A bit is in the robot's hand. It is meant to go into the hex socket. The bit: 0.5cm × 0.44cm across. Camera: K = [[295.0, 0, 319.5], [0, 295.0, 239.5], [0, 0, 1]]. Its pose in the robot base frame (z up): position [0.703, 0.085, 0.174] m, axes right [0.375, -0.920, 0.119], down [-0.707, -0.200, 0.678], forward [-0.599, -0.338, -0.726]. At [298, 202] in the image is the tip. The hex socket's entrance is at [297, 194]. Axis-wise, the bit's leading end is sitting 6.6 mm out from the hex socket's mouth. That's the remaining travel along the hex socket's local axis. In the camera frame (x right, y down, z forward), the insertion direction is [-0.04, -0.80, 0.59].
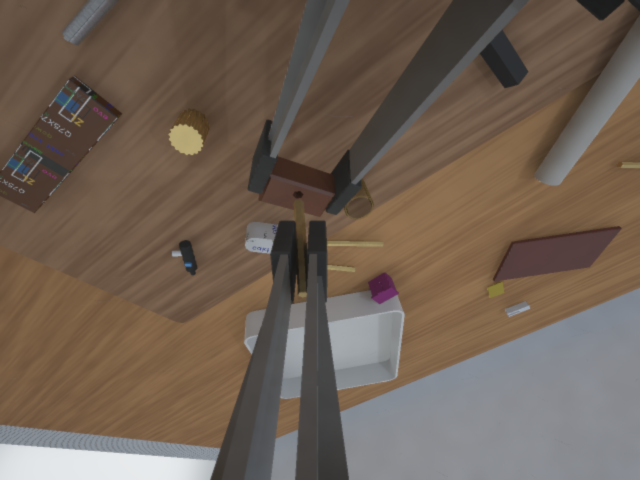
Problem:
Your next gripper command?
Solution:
Swing the bit's tail end 2° to the left, pivoting on its tip. Shift the bit 1.4 mm further from the camera. Then push it straight in.
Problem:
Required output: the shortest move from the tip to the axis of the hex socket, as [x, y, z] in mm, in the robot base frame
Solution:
[-1.4, -0.1, -0.3]
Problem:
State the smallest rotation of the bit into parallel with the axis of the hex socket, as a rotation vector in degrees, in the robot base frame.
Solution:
[-2, -1, 0]
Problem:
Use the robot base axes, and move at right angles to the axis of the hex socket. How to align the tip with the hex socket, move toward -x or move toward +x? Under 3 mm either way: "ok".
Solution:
ok
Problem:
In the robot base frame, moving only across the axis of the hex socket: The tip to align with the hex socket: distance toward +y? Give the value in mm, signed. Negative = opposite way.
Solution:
-0.1
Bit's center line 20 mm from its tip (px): [300, 234]
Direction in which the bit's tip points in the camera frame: [-0.09, -0.80, 0.59]
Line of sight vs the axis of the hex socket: 45°
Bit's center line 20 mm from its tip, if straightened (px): [298, 234]
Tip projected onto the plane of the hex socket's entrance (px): [298, 192]
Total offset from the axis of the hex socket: 1.4 mm
